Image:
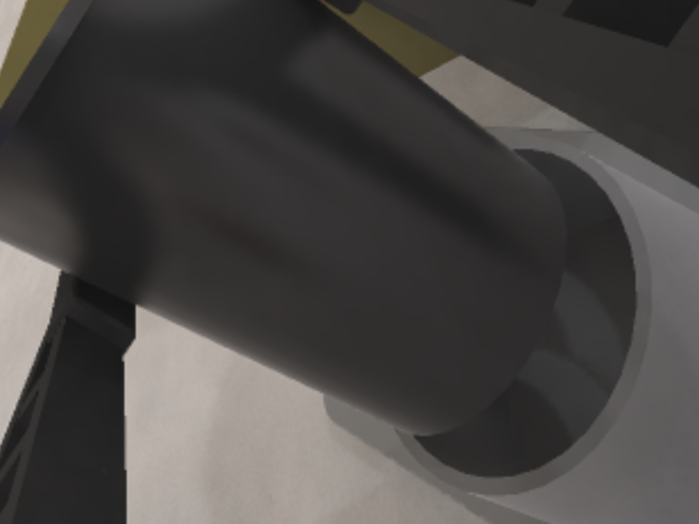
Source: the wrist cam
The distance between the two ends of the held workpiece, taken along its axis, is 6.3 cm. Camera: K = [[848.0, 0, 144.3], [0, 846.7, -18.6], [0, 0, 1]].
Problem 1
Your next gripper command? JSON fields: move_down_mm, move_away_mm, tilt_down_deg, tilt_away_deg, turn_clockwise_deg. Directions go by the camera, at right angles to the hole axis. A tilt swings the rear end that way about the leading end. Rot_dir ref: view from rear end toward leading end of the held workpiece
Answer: {"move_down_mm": -0.6, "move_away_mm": -0.5, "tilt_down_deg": 7, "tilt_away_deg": -11, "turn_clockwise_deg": 0}
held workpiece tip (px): (456, 289)
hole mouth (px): (489, 299)
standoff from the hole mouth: 5.1 mm
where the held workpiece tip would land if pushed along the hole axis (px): (485, 302)
